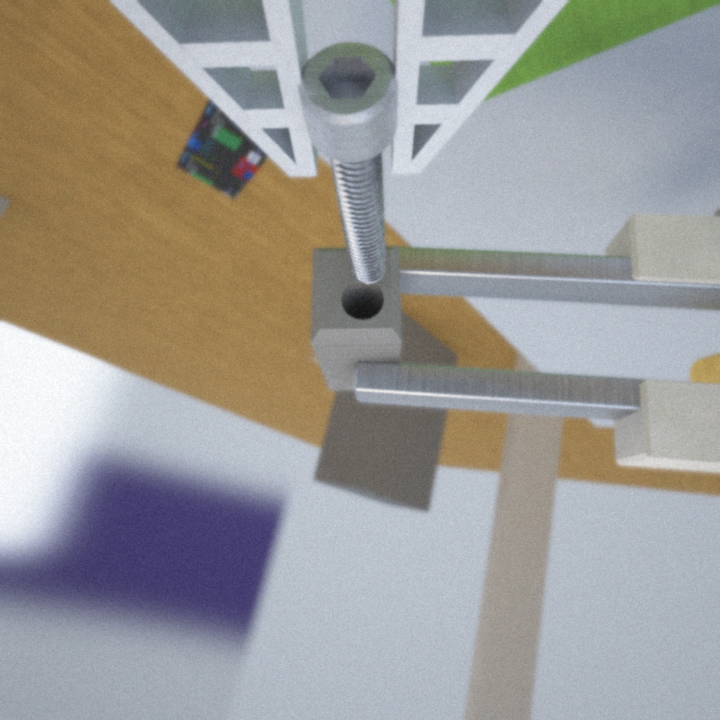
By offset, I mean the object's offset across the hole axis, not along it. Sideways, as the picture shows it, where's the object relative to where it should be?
Too far right

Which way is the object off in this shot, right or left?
It's off to the right.

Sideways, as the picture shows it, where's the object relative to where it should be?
Too far right

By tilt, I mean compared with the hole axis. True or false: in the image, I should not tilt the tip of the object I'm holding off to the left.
False

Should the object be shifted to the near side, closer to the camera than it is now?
Yes
